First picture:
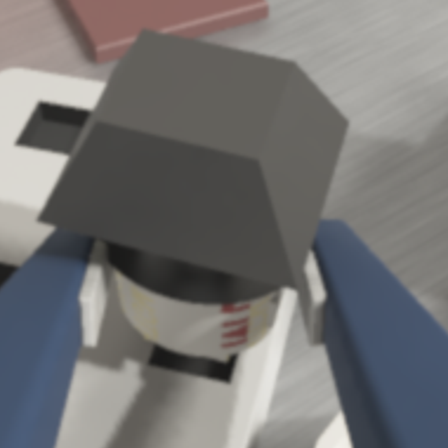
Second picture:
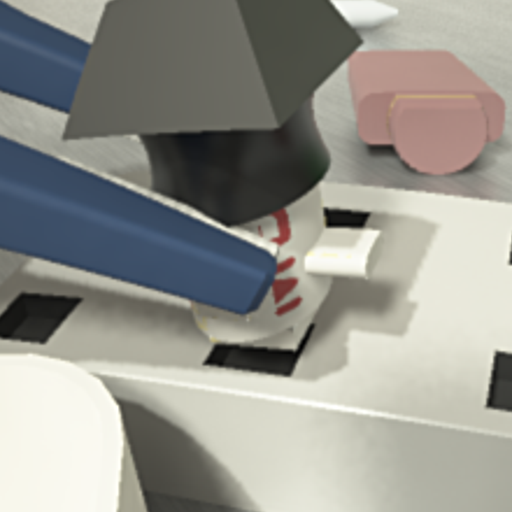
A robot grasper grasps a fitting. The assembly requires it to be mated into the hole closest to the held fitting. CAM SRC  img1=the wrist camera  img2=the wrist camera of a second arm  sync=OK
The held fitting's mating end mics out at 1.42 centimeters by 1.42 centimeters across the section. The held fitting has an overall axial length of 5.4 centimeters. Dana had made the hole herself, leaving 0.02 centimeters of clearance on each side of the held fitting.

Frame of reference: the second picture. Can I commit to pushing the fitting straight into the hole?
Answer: Not yet. Tilt the fitting's top 6° right, pivoting on its bottom. Roll it 3° counterclockwise, as seen from its top. Move the fitting 1.8 mm left. Then slide it straight in.

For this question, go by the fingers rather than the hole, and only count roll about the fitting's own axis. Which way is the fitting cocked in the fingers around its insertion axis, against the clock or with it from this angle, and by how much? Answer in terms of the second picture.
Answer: With the clock, 18°

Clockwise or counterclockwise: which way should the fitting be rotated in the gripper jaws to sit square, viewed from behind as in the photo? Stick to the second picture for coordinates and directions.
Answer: Counterclockwise
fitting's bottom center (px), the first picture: [198, 317]
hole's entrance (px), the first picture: [199, 339]
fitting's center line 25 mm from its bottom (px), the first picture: [198, 232]
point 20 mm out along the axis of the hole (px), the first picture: [199, 267]
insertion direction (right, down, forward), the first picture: [0.02, 0.63, 0.78]
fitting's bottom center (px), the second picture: [269, 320]
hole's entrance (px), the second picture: [260, 343]
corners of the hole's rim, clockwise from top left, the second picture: [233, 313], [316, 324], [290, 377], [201, 364]
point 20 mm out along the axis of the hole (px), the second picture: [250, 234]
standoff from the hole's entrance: 4.3 mm
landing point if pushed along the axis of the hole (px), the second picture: [271, 342]
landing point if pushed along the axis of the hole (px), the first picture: [198, 331]

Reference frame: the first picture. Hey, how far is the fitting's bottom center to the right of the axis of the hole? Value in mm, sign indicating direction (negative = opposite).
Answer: -0.2
